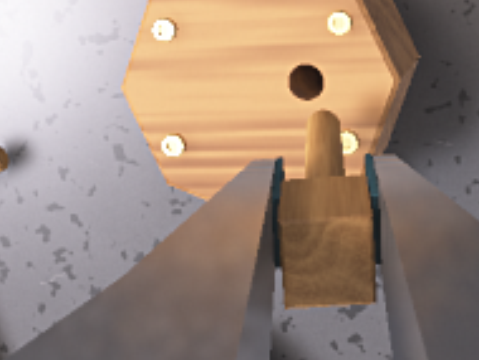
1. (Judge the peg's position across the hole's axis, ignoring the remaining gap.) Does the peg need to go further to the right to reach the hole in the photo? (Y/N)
N
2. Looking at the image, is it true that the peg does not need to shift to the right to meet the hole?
Yes
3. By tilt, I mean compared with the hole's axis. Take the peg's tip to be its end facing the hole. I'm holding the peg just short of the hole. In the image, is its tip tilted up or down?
Up
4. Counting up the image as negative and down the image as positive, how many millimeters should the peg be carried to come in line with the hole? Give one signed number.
-6.5 mm
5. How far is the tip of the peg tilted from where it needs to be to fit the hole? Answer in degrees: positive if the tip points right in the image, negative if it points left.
-12°
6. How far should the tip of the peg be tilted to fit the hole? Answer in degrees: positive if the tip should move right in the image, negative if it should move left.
+12°
